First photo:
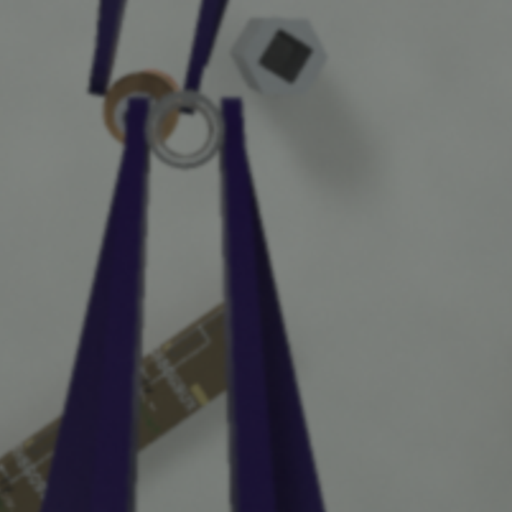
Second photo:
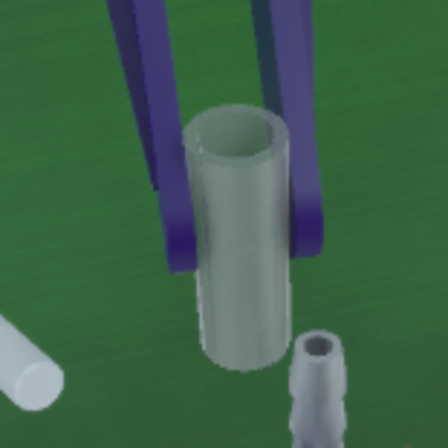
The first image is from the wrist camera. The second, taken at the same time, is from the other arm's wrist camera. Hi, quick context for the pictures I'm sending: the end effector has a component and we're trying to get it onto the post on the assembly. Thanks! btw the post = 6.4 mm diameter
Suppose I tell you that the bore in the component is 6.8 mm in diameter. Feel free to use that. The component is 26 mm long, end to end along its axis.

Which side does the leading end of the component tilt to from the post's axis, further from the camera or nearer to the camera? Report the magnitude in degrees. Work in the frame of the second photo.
further, 4°
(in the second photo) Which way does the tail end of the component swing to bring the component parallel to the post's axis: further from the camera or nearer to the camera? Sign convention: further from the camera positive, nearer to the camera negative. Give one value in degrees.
4
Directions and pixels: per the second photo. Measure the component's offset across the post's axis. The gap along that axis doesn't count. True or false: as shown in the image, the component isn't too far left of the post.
False
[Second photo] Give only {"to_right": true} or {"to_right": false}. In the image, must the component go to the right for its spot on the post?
{"to_right": true}
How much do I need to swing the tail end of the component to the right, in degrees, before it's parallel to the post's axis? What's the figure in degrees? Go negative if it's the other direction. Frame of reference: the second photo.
-1
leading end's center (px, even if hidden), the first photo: [184, 131]
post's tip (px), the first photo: [133, 117]
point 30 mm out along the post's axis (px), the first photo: [120, 130]
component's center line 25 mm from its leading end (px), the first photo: [184, 129]
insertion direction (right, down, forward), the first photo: [0.01, 0.05, 1.00]
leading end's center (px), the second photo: [245, 340]
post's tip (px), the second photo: [317, 346]
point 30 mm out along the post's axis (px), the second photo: [317, 90]
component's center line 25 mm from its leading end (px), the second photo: [236, 144]
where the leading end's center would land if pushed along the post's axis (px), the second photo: [245, 343]
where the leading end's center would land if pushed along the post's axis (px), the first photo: [184, 130]
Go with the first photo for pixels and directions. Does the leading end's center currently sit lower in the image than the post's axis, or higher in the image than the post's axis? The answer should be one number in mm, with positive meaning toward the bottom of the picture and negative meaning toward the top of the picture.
2
